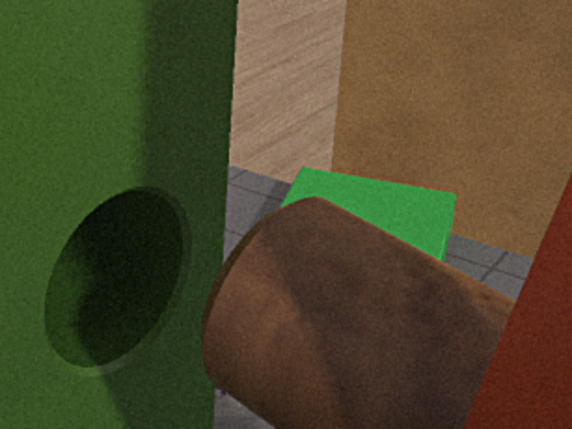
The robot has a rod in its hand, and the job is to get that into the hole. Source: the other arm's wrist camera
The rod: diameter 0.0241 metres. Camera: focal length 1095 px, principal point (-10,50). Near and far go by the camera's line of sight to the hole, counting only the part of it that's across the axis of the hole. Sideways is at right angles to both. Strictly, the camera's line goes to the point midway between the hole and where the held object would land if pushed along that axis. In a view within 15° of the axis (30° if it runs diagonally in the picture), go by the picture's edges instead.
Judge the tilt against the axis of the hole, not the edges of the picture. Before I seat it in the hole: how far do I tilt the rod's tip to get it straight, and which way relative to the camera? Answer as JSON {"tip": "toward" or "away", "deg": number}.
{"tip": "away", "deg": 8}

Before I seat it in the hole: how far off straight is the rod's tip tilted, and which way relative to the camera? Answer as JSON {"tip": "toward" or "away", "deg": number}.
{"tip": "toward", "deg": 8}

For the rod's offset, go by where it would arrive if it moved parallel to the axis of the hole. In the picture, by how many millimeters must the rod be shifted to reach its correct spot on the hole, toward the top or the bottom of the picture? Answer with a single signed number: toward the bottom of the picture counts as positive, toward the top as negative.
+8 mm

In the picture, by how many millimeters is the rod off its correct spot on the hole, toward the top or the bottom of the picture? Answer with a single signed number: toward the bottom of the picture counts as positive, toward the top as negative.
-8 mm

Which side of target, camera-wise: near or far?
Near.

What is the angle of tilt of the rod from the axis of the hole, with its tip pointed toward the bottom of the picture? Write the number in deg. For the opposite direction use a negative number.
-4

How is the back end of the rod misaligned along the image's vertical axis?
Tilted down

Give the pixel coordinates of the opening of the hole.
(121,282)

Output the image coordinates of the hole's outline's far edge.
(171,308)

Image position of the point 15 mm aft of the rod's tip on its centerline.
(376,357)

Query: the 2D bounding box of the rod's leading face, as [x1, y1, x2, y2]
[200, 204, 313, 362]

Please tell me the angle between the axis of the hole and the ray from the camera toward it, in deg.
52 deg

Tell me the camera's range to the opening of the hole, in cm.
14.8 cm

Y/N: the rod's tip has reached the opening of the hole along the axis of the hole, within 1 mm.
no

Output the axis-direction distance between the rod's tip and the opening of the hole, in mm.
22 mm

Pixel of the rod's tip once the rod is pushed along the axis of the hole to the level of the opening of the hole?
(122,213)

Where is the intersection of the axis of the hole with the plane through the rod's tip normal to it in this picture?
(254,360)
